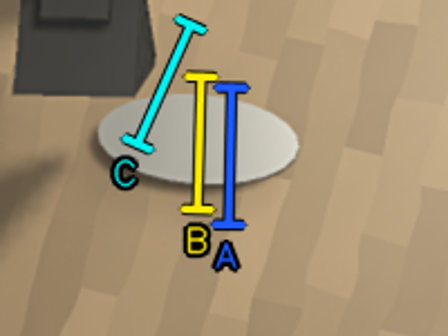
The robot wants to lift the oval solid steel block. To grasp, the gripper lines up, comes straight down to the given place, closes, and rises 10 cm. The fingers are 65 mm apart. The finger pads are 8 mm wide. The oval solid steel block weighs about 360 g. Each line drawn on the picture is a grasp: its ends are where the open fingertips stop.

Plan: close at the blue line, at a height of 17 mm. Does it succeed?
No
